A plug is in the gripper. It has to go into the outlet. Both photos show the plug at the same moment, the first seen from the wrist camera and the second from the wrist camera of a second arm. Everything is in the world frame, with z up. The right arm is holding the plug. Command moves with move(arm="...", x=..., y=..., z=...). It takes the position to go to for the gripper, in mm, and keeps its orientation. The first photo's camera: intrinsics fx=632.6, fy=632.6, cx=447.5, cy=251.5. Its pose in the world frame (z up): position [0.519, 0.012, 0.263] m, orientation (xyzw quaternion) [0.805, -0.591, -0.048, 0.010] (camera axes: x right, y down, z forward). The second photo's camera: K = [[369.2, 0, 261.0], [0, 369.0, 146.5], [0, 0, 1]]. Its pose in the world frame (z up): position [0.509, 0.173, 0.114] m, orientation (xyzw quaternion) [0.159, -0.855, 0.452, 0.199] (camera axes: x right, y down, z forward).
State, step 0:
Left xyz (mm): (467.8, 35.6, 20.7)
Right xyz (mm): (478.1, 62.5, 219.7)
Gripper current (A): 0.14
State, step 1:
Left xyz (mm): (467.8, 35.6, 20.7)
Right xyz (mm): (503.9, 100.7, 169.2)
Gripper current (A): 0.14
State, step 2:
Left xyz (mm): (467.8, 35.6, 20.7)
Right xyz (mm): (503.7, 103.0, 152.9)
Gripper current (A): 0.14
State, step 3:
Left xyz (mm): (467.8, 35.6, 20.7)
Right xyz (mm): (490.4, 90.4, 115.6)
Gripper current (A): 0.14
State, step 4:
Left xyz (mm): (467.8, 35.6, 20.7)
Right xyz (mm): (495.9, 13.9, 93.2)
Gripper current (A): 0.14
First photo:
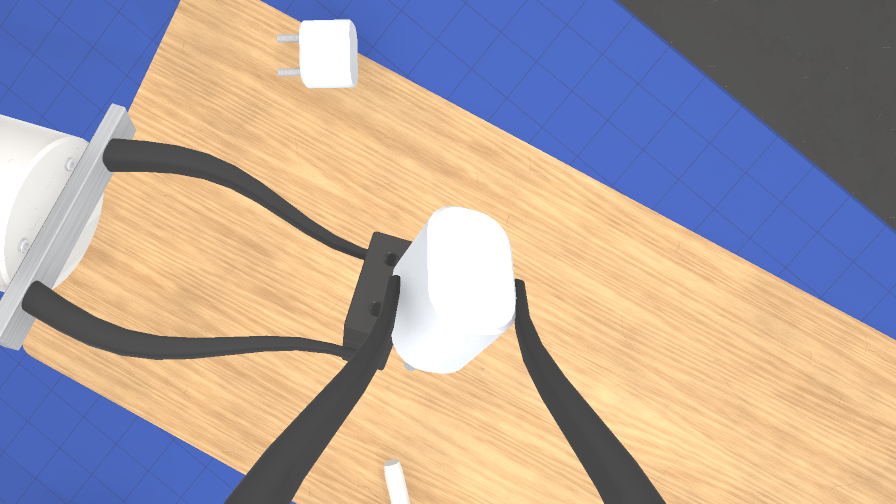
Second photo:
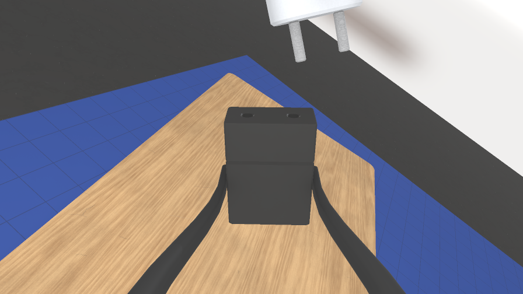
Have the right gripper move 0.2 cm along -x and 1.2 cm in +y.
move(arm="right", x=493.9, y=25.9, z=93.2)
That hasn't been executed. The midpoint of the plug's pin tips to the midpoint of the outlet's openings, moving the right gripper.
move(arm="right", x=503.9, y=29.5, z=65.6)
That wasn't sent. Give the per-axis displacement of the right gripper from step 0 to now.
(17.8, -48.6, -126.5)
